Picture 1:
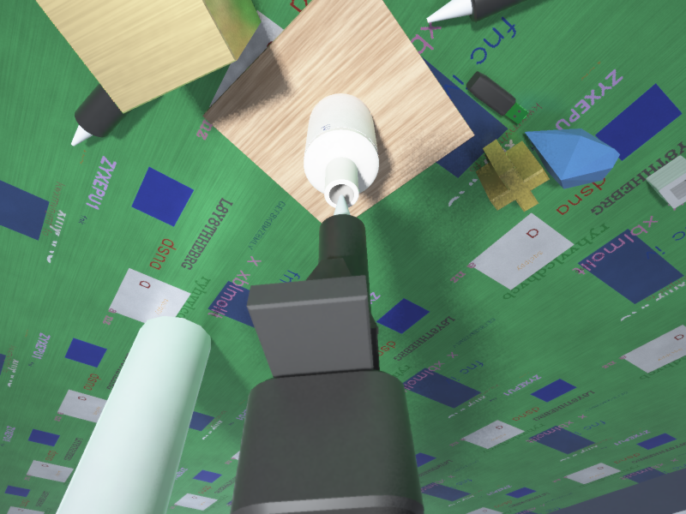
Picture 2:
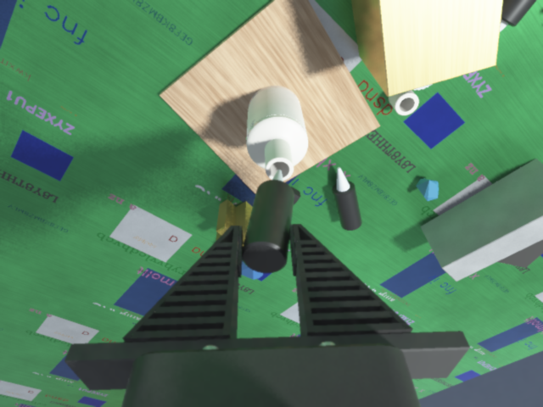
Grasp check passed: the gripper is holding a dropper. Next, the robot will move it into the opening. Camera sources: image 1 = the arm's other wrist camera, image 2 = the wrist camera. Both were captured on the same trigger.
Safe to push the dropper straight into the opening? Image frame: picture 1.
Not yet. Swing the dropper's rear end 8° nearer to the camera, pivoting on its tip. Then slide it straight in.
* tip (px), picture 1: [341, 196]
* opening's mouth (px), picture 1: [341, 195]
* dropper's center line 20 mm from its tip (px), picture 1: [342, 227]
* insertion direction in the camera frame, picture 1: [-0.01, -0.66, 0.75]
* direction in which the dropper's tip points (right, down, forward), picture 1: [-0.02, -0.76, 0.65]
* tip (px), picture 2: [279, 171]
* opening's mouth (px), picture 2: [279, 170]
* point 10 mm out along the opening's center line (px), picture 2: [280, 180]
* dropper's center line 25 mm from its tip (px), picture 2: [274, 198]
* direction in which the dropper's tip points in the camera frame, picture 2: [0.12, -0.63, 0.76]
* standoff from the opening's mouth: 1 mm
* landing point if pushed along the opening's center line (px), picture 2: [279, 170]
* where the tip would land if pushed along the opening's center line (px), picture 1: [341, 195]
